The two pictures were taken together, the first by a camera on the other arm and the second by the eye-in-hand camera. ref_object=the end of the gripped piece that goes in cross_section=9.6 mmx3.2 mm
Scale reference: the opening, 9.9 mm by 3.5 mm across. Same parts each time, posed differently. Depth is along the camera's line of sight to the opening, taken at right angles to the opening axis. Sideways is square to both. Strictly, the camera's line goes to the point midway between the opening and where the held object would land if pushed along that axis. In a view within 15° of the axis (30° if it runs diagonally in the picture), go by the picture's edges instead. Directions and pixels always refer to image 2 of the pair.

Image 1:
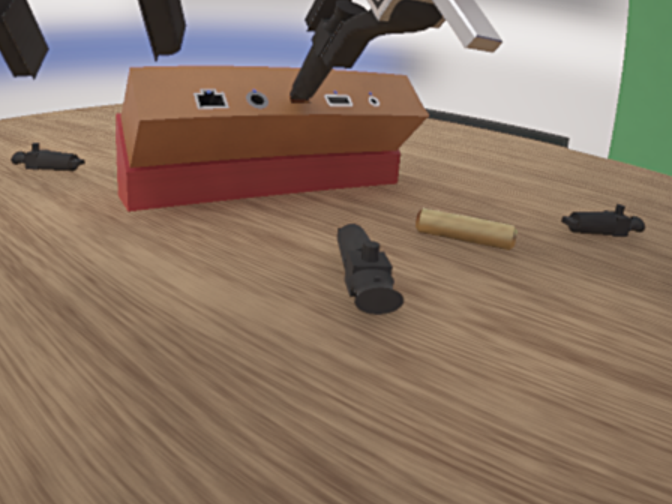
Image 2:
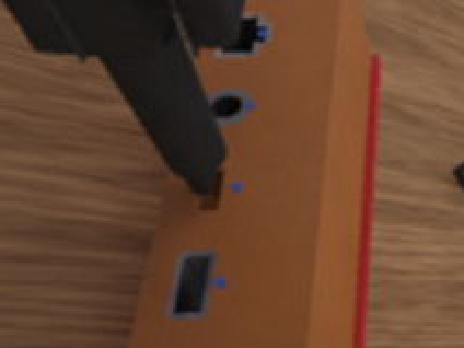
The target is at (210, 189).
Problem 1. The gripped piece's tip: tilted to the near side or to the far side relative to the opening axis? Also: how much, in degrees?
1 degree to the near side

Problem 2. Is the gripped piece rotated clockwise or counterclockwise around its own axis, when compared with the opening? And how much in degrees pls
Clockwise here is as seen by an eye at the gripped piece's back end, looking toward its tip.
4 degrees clockwise

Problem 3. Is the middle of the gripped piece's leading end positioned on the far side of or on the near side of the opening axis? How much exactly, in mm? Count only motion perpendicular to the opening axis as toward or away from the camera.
1.3 mm to the far side
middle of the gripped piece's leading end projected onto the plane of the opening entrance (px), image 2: (211, 183)

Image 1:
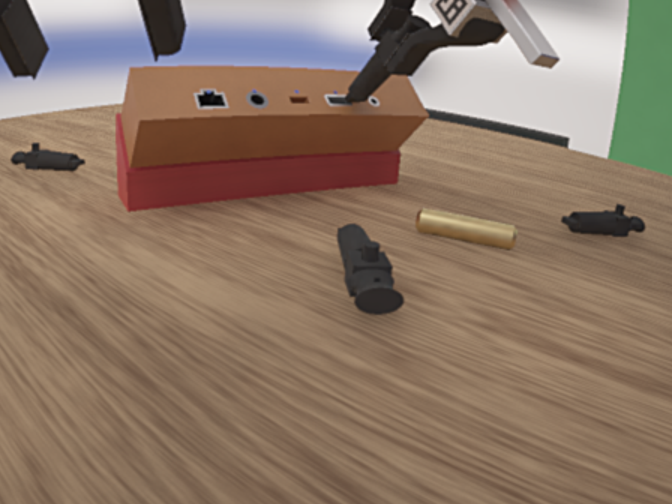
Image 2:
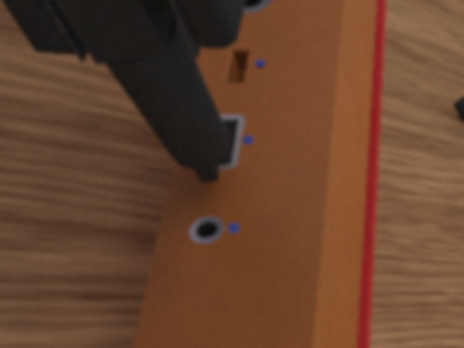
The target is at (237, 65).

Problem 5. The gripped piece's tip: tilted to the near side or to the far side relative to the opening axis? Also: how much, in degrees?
5 degrees to the far side

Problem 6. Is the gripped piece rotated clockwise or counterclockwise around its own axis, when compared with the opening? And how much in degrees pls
7 degrees counterclockwise

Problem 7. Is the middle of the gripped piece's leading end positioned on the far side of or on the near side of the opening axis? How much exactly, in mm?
26.0 mm to the near side
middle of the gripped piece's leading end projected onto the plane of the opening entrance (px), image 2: (213, 168)
